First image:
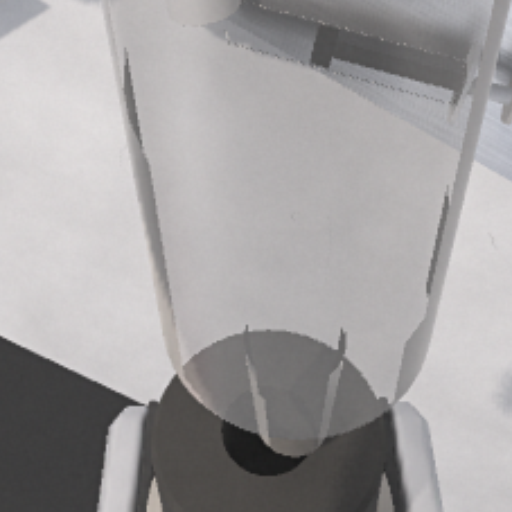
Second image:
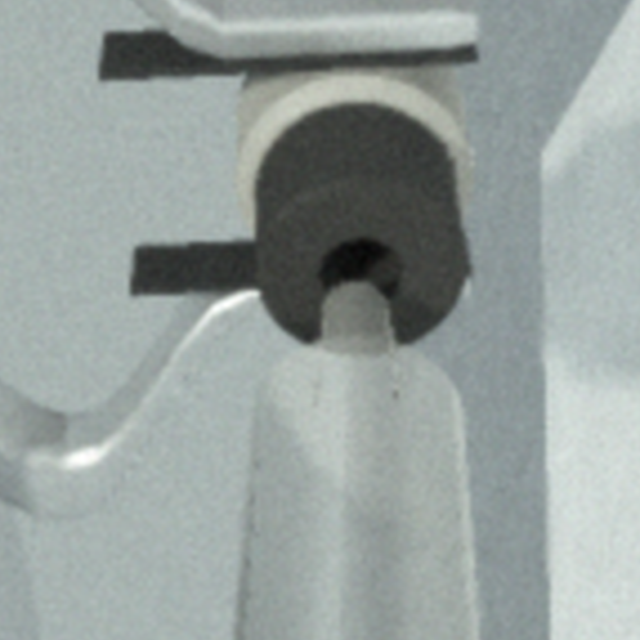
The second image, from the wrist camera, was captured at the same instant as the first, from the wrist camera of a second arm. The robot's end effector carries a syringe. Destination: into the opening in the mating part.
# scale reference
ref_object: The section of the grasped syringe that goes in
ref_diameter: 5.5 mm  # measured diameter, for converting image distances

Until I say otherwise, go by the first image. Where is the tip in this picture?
(293,420)

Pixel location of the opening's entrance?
(268,429)

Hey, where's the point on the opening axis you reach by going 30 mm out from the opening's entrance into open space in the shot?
(261,61)

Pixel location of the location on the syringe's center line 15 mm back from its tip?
(296,281)

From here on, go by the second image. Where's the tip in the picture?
(356,308)

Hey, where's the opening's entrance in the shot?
(361,274)

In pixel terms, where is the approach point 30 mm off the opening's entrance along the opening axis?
(381,574)

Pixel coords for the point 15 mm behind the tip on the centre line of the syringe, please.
(356,446)

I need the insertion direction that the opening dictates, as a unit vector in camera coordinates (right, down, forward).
[-0.03, -0.68, 0.73]

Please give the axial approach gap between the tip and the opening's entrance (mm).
1.9

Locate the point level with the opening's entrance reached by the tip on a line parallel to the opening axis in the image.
(355,292)

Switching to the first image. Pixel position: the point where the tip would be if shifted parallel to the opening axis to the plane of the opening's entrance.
(292,435)

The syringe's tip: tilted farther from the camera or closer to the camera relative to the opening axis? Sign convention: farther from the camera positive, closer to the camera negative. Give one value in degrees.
2

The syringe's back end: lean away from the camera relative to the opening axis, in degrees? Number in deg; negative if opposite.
-2

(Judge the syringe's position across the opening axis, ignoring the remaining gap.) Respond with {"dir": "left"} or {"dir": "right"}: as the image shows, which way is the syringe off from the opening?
{"dir": "right"}

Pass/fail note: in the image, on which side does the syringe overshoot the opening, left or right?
Right

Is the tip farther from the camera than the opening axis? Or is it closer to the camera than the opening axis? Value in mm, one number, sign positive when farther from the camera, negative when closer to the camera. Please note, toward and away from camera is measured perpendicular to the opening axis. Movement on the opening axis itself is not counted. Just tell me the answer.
-0.4

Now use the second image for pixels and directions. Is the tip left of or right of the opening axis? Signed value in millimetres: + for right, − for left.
-0.5

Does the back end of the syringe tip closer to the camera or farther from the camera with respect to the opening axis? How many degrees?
0 degrees
